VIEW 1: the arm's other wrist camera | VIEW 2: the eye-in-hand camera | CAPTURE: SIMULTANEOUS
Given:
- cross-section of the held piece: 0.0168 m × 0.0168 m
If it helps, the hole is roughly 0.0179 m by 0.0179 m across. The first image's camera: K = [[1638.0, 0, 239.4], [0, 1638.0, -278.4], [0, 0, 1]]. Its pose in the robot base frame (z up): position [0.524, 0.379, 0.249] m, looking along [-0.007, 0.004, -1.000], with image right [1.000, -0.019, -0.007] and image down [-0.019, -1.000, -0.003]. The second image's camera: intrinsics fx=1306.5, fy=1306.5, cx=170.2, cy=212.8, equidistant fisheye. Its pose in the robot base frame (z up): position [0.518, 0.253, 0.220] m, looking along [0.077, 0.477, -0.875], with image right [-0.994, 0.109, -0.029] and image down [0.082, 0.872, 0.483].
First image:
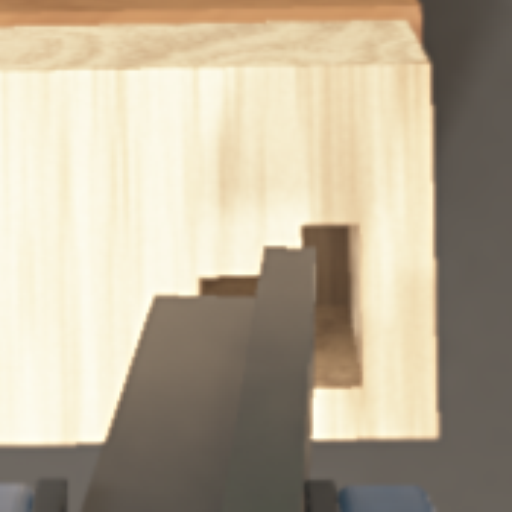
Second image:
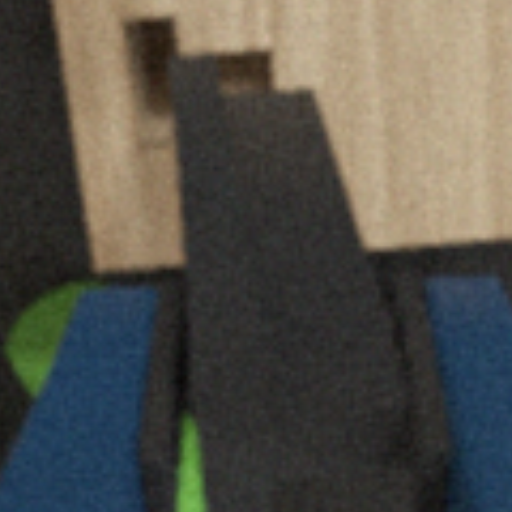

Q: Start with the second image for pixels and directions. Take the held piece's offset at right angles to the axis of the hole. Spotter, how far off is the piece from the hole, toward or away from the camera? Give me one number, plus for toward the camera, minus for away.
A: -1 mm
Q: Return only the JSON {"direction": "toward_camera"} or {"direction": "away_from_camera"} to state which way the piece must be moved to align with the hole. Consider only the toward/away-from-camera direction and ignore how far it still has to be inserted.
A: {"direction": "toward_camera"}
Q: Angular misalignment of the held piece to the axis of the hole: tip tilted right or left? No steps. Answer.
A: Left
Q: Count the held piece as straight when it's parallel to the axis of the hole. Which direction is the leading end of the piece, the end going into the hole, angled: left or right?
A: left
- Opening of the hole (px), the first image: (279, 307)
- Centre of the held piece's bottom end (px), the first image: (233, 325)
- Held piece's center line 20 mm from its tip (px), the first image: (218, 406)
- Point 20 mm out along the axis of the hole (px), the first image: (283, 380)
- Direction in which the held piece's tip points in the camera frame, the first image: [0.06, 0.00, 1.00]
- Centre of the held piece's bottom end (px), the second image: (244, 115)
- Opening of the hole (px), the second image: (202, 80)
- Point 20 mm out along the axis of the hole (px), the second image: (201, 151)
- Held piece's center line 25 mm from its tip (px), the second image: (263, 216)
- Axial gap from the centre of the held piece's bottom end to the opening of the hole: 9 mm
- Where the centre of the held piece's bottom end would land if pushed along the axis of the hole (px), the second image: (242, 86)
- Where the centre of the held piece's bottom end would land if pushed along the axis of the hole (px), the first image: (234, 296)
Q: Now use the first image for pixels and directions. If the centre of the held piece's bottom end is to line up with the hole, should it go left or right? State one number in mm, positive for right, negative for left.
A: 5
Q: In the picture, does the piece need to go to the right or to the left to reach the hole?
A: It needs to go to the right.
